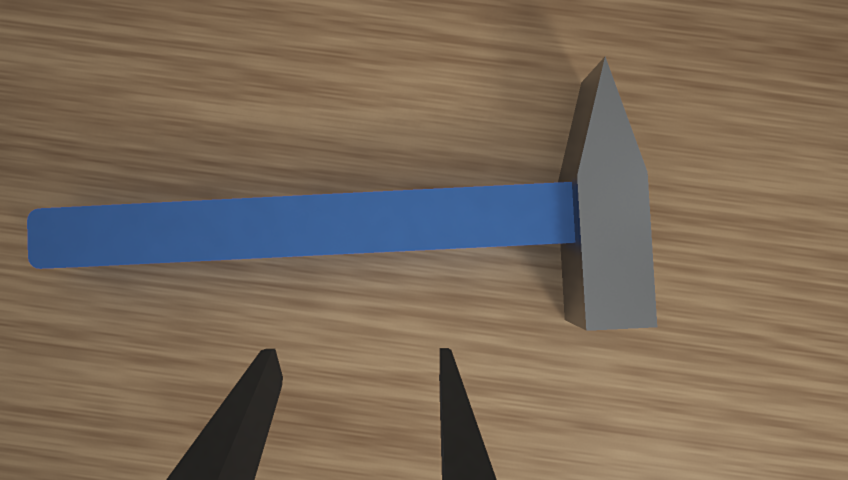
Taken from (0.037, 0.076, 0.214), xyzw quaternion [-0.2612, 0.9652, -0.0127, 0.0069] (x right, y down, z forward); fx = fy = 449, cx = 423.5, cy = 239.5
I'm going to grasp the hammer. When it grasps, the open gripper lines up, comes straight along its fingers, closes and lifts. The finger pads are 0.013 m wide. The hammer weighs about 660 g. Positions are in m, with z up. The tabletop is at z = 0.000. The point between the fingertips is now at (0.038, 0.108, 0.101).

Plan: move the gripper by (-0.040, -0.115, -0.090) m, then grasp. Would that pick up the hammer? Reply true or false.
true

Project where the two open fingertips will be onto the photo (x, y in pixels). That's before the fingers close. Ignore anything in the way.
(549, 139) and (638, 139)
